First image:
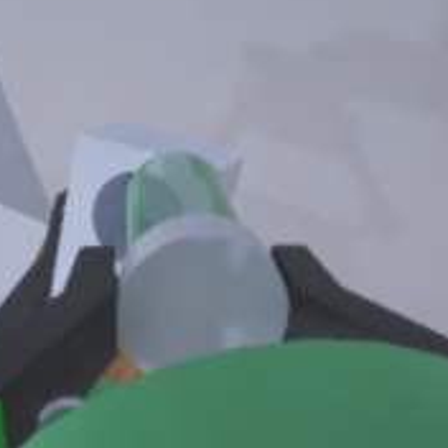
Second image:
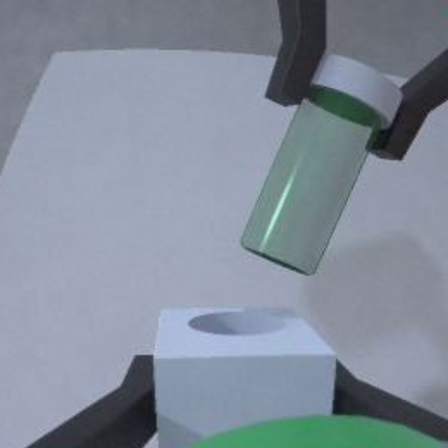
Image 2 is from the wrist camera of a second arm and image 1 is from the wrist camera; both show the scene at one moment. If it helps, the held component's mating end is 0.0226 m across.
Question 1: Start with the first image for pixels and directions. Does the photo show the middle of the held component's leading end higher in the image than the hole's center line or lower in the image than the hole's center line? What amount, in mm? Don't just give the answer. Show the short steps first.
Tip at [176, 199], hole at [138, 220]
Gap along the axis ≈ 14.5 mm
Pushed straight in, it lands at [193, 186]
Its miss has a component of 36.0 px toward the top of the picture
Scale that way ≈ 3.96 px/mm
Offset = 36.0 / 3.96 = 9.1 mm
Answer: 9.1 mm higher

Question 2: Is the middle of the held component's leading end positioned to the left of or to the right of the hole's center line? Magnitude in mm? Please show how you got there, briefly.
Tip at [176, 199], hole at [138, 220]
Gap along the axis ≈ 14.5 mm
Pushed straight in, it lands at [193, 186]
Its miss has a component of 55.7 px right
Scale that way ≈ 3.86 px/mm
Offset = 55.7 / 3.86 = 14.4 mm
Answer: 14.4 mm right

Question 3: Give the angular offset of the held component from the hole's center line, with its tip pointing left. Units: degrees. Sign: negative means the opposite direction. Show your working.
Tip at [176, 199]
50 mm back along its center line: [198, 296]
If it were straight, that would be at [89, 262]
The difference has a component of 101.6 px right
At about 5.77 px/mm, that's 101.6 / 5.77 = 17.6 mm
Its back end leans asin(17.6 / 50) = 21° that way, so its tip points left
Answer: 21

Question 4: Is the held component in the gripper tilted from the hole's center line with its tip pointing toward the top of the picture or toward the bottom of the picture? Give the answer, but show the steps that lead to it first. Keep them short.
Tip at [176, 199]
50 mm back along its center line: [198, 296]
If it were straight, that would be at [89, 262]
The difference has a component of 33.7 px toward the bottom of the picture
At about 5.83 px/mm, that's 33.7 / 5.83 = 5.8 mm
Its back end leans asin(5.8 / 50) = 7° that way, so its tip points toward the top of the picture
Answer: up

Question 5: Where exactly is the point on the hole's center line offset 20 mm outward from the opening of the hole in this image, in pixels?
[109, 241]

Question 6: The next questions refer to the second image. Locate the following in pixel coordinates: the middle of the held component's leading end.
[275, 260]

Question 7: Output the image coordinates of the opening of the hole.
[237, 322]

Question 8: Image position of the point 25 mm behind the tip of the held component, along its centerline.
[311, 178]

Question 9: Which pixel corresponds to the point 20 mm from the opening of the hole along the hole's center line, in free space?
[238, 244]

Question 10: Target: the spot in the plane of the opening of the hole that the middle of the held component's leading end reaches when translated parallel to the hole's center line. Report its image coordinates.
[274, 311]

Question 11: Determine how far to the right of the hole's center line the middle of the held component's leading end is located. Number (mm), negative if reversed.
9.9
